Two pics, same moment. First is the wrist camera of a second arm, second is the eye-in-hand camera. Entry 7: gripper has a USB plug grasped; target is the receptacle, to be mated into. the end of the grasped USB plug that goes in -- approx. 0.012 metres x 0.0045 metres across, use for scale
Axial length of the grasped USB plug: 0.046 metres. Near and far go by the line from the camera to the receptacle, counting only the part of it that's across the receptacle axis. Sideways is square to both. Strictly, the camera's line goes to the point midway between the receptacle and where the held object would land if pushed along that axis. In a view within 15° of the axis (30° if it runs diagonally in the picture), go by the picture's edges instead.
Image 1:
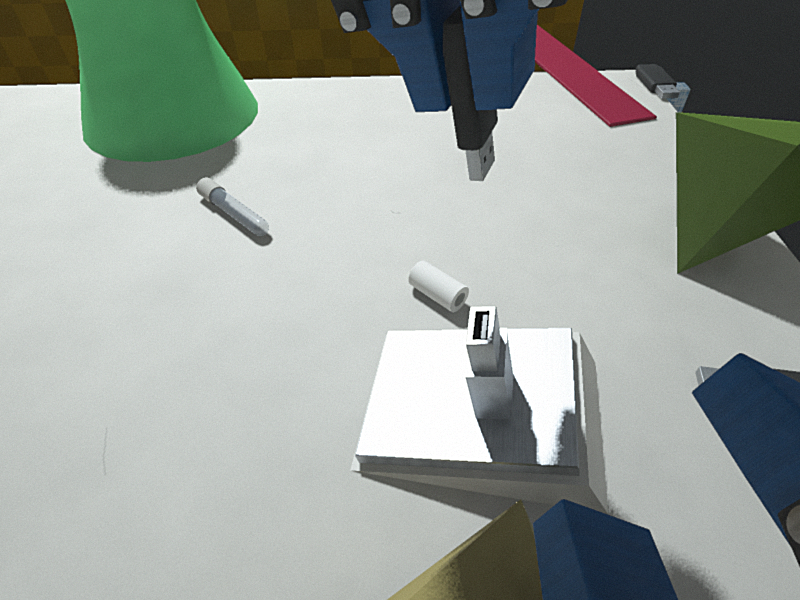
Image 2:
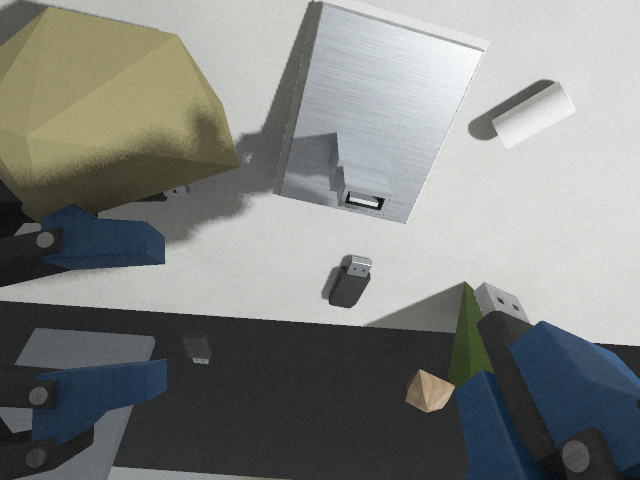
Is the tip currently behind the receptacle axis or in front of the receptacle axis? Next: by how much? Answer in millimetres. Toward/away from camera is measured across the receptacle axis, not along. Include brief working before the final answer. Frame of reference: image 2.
Image 2: tip at (495, 294), receptacle at (364, 200)
Image 1: tip at (482, 170), receptacle at (481, 324)
Let g be the gap along the axis, d the offset away from image 2's camera, and s the offset to the right in image 2
s ≈ 26.8 mm
In image 2 it looks 31.3 mm out along the axis: 0.52 g + 0.84 d - 0.16 s = 31.3
In image 1 it looks 9.5 mm across the axis (right is positive): 0.91 d - 0.42 s = 9.5
Solving: g = 31.6 mm, d = 22.8 mm
So: Behind, 22.8 mm
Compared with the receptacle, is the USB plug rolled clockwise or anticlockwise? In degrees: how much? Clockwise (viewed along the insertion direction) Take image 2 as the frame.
Clockwise, 14 degrees
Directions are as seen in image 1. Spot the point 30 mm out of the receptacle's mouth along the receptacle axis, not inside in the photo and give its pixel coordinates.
(466, 249)
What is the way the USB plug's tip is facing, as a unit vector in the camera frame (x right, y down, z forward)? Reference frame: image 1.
[0.21, 0.70, 0.68]
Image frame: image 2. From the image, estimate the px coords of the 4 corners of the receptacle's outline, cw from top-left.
(348, 190), (385, 198), (380, 210), (344, 202)
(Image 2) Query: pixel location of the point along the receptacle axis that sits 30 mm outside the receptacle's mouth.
(374, 259)
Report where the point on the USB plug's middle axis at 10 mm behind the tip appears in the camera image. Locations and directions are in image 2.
(507, 321)
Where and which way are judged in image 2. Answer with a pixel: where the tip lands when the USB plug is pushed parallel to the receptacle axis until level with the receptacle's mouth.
(462, 228)
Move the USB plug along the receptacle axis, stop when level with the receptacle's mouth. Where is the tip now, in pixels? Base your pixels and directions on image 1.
(494, 249)
